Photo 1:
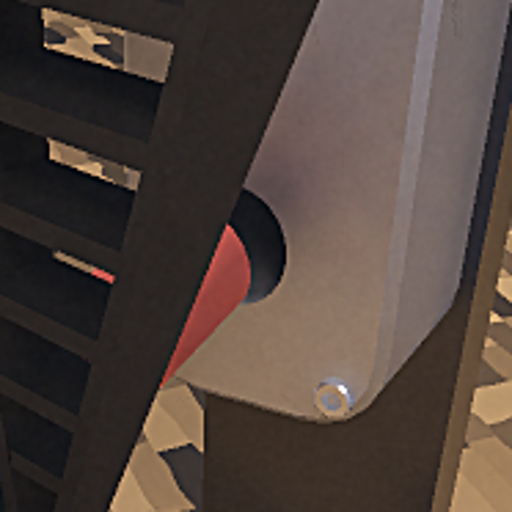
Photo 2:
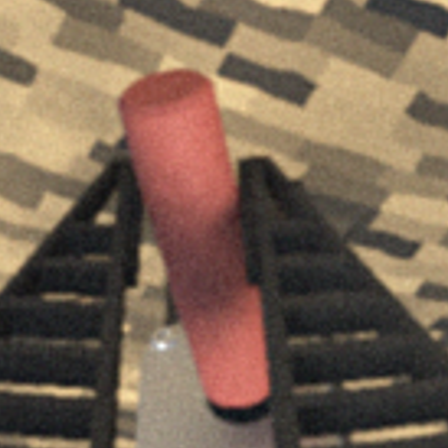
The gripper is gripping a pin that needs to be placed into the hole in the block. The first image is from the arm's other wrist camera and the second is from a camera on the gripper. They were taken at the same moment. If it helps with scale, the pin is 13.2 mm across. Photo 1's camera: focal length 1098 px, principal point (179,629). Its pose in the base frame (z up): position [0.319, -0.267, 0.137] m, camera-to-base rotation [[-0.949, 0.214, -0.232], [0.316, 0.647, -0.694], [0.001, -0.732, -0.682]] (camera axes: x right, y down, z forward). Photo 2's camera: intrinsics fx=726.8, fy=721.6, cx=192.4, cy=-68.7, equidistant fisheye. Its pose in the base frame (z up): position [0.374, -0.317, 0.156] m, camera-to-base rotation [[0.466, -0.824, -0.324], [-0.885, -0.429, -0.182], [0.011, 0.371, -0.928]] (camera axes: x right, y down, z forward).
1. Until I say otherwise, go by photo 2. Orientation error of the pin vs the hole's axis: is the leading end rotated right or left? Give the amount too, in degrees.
left, 4°

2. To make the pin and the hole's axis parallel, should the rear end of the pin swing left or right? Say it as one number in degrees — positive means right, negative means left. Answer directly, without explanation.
-4

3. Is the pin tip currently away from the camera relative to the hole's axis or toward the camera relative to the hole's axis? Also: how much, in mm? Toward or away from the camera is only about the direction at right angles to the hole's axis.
toward, 1.2 mm

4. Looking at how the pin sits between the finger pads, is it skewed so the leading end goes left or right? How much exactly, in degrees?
right, 11°

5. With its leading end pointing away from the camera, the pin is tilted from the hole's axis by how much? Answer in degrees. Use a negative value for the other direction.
-8

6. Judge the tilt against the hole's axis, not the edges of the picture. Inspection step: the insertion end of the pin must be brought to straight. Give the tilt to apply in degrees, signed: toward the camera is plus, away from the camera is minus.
-8°

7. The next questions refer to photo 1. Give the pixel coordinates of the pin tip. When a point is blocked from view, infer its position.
(202,254)

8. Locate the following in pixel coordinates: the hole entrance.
(231,245)

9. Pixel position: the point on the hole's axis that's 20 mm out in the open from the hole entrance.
(140,317)

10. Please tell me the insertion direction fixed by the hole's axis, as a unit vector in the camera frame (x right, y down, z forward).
[0.50, -0.59, 0.64]

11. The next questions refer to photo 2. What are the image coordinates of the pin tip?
(240,381)

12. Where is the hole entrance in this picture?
(244,392)

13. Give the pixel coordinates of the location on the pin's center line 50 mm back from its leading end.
(178,145)

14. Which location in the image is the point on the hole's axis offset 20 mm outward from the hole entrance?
(219,332)

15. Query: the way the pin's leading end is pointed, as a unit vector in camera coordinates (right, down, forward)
[0.20, 0.95, 0.22]

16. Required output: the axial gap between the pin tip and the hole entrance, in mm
5.9 mm

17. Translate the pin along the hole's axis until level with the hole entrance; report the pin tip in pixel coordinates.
(247,397)

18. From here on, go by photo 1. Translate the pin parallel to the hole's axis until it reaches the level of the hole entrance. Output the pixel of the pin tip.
(227,235)

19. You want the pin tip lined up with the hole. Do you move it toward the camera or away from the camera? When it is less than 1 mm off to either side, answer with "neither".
neither
